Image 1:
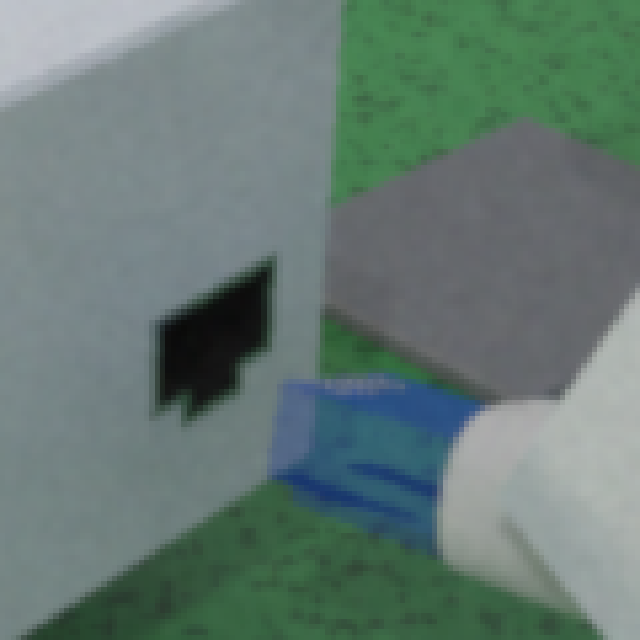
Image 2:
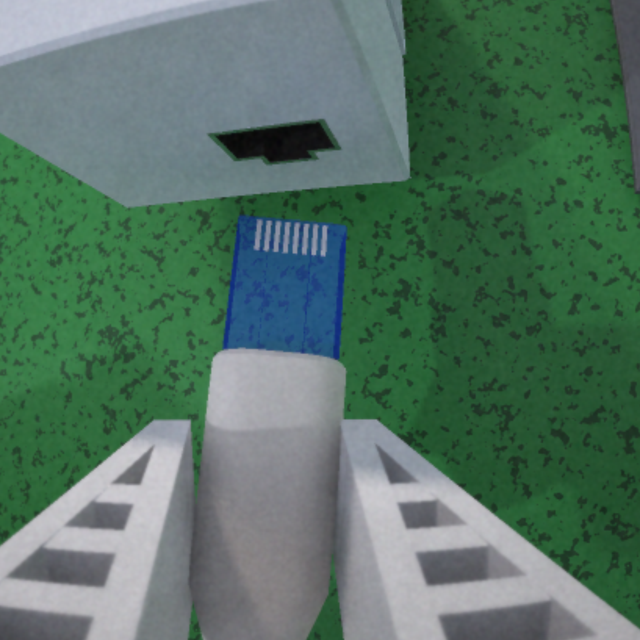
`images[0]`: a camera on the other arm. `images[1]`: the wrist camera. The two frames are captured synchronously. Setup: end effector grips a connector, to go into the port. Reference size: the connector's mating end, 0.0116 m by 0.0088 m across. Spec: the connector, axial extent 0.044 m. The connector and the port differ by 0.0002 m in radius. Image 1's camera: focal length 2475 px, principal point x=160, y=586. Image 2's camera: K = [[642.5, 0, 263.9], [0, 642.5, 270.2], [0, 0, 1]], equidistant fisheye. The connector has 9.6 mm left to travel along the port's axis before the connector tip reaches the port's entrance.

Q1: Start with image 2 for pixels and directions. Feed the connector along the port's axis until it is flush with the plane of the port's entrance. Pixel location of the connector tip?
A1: x=292, y=151
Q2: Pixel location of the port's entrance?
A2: x=275, y=141
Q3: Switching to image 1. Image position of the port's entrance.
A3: x=214, y=335
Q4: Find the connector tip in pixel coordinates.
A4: x=325, y=422
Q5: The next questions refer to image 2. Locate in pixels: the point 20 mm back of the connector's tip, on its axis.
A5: x=275, y=410
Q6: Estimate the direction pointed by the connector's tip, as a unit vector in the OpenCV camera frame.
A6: [0.10, -0.93, 0.35]
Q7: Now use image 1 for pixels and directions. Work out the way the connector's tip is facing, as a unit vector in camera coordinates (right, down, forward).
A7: [-0.72, -0.31, 0.62]
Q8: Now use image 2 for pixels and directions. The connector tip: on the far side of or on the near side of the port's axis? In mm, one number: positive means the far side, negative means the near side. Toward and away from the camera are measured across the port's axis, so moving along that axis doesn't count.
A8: 3
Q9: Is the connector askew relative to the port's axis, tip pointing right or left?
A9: Right
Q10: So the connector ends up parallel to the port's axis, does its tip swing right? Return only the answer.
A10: No
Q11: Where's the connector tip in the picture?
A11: x=291, y=231
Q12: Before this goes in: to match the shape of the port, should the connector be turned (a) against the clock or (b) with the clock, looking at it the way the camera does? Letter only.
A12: a
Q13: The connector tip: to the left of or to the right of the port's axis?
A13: Right
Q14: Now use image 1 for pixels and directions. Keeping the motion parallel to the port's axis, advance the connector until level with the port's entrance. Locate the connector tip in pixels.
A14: x=221, y=371
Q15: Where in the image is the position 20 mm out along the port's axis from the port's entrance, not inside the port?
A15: x=441, y=445
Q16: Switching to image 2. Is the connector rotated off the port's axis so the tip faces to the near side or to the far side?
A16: Far side
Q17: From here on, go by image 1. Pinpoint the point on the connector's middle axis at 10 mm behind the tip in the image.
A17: x=438, y=461
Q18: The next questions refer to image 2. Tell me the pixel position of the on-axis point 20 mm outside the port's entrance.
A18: x=271, y=319
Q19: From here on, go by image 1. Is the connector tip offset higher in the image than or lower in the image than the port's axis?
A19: Lower
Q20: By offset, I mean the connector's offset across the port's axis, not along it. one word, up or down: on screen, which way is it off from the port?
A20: down
